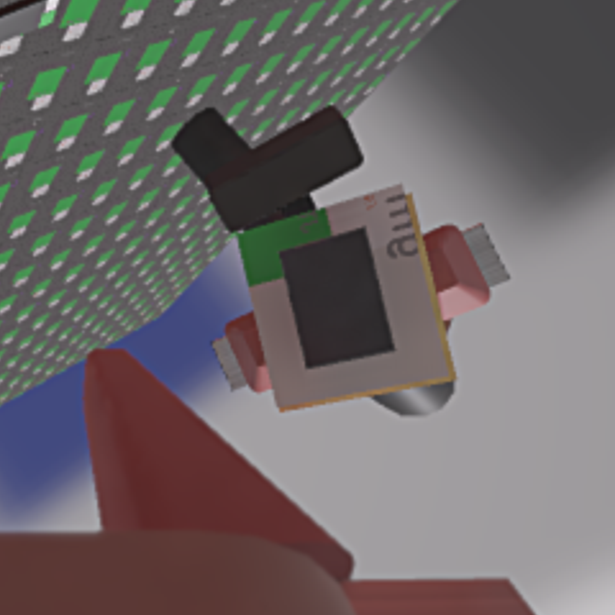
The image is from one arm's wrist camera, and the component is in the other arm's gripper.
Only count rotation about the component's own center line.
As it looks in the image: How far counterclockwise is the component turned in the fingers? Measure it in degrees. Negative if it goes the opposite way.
-11
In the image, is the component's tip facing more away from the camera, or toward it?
Toward
